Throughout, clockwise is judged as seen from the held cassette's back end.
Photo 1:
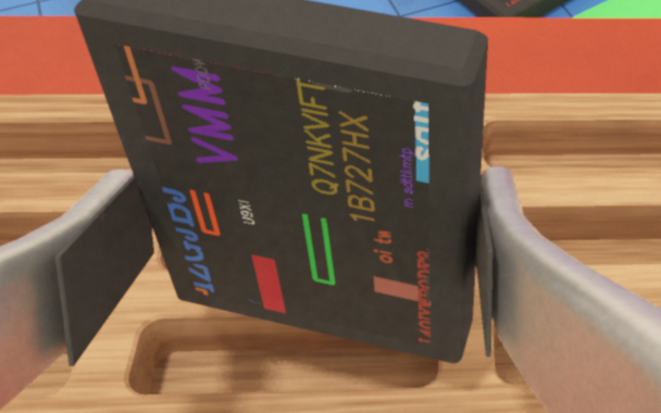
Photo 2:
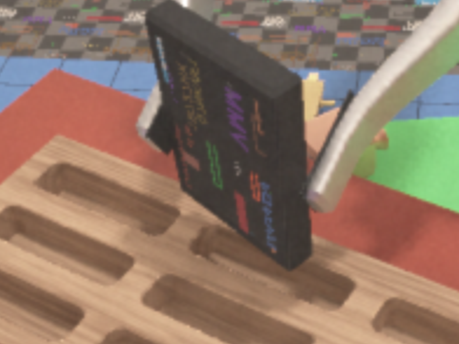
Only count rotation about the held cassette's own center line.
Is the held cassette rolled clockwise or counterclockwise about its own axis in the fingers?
Clockwise

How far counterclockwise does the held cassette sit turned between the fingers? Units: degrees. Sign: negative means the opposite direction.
-15.7
